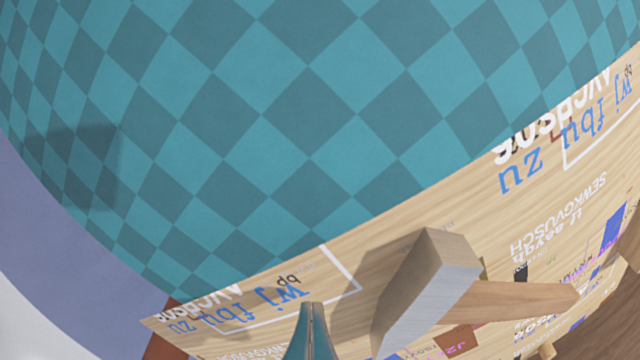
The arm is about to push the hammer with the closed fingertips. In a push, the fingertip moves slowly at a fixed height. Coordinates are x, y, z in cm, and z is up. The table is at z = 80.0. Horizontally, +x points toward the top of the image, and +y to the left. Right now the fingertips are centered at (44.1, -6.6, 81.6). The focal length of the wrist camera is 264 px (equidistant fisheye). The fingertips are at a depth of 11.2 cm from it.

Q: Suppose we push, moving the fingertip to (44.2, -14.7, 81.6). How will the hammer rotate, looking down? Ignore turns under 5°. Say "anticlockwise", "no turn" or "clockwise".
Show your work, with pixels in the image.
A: The push goes from (311, 304) to (469, 289).
In the image, it goes mostly right.
The center of mass is at (431, 301). Projected to the push's height, it's at (434, 307).
The push's line passes above the center of mass.
Pushing right, above the center of mass, turns it clockwise.
Answer: clockwise
